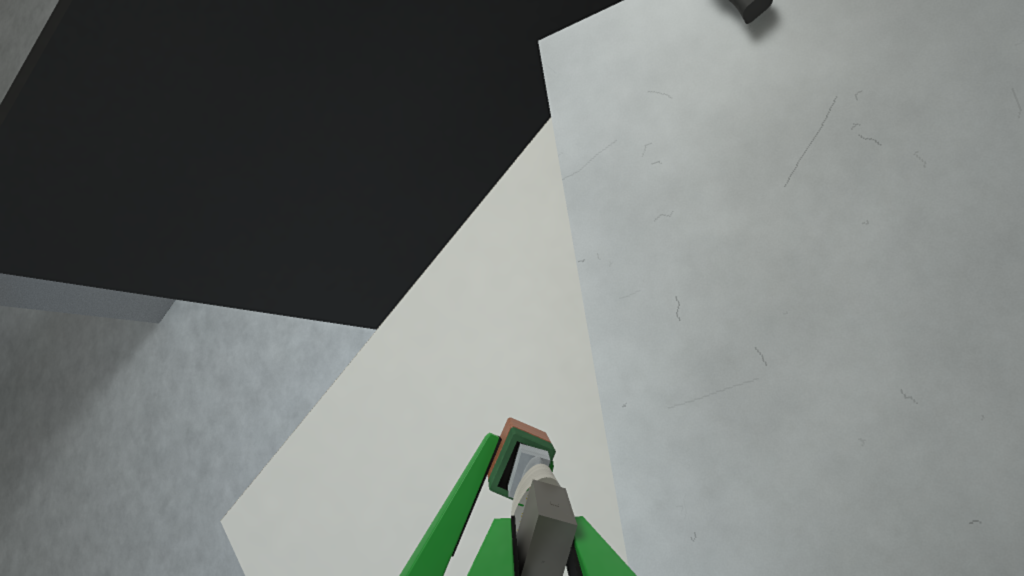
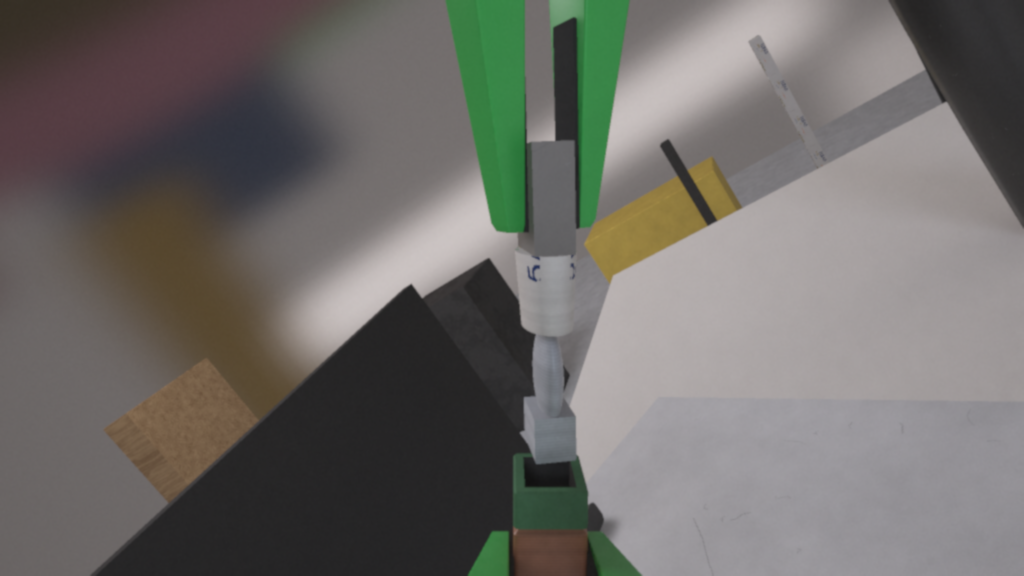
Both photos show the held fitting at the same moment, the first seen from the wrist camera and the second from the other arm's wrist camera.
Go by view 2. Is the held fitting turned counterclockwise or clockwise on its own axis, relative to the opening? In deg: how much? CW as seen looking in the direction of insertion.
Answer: Counterclockwise, 8°
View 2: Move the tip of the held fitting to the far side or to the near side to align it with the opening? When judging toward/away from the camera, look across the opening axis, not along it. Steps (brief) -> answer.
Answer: View 2: tip at (549, 449), opening at (548, 471)
View 1: tip at (527, 467), opening at (522, 470)
Let g be the gap along the axis, d the offset away from view 2's camera, and s the offset to the right in view 2
s ≈ 0.2 mm
In view 2 it looks 4.5 mm out along the axis: 0.91 g + 0.41 d = 4.5
In view 1 it looks -0.2 mm out along the axis: 0.29 g - 0.69 d + 0.67 s = -0.2
Solving: g = 4.0 mm, d = 2.2 mm
Final answer: Near side
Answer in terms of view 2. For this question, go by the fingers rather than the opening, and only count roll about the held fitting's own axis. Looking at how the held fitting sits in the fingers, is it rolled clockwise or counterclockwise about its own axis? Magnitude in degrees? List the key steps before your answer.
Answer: Across its tip, its midline runs from (531, 450) to (568, 447)
Square in the fingers, that would run from (532, 453) to (566, 445)
So it's rolled about 17° clockwise
Final answer: Clockwise, 17°
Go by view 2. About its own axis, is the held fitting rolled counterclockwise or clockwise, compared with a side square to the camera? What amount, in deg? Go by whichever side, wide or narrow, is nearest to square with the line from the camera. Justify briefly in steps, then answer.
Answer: Across its tip, its midline runs from (531, 450) to (568, 447)
Square to the camera, that would run from (530, 449) to (568, 449)
So it's rolled about 11° counterclockwise
Final answer: Counterclockwise, 11°
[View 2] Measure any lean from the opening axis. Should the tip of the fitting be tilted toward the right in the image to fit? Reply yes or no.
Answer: no
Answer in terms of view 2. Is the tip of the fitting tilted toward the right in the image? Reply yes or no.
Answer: yes
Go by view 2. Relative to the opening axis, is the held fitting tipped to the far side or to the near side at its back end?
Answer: Near side
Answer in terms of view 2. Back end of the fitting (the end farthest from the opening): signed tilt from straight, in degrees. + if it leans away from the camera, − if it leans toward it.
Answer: -2°
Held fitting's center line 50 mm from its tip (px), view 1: (538, 540)
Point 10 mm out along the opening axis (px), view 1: (525, 480)
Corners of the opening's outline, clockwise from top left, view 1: (517, 440), (547, 454), (528, 499), (497, 486)
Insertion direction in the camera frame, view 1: [-0.07, 0.00, 1.00]
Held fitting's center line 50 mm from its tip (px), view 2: (544, 214)
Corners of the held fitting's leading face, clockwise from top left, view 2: (526, 438), (561, 435), (575, 460), (536, 464)
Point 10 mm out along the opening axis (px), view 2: (548, 425)
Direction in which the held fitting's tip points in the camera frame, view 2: [0.03, 0.98, 0.18]
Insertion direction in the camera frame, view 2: [0.00, 0.99, 0.13]
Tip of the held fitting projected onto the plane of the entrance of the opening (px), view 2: (549, 466)
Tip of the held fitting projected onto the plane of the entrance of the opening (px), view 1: (526, 464)
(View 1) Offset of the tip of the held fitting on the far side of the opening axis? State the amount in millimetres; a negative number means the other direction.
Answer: -1.4
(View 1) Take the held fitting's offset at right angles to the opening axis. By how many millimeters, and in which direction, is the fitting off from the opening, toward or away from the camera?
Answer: 1.4 mm toward the camera
